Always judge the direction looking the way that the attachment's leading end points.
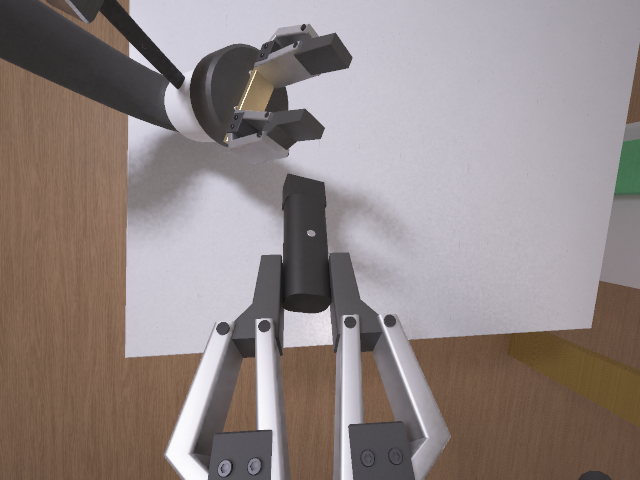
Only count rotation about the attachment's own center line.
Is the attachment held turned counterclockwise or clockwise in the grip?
clockwise
